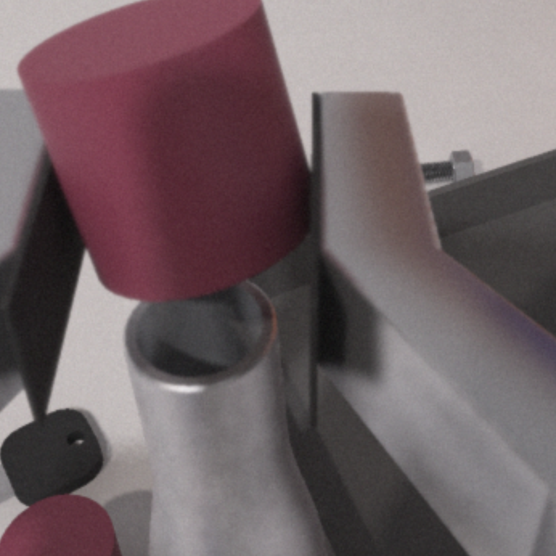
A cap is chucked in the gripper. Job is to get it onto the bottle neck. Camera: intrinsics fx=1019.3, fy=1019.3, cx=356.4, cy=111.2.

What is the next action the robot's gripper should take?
Swing the cap's top 9° right and 17° to the near side, pivoting on its lower end. Move the cap 2.3 mm left and 2.3 mm to the near side. Then guide it straight on.

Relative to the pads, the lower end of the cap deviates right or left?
right
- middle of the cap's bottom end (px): (209, 235)
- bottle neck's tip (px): (199, 326)
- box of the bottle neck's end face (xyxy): [122, 270, 276, 389]
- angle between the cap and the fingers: 107°
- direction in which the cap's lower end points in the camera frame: [0.23, 0.90, 0.38]
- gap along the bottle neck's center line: 9.7 mm
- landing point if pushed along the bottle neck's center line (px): (219, 304)
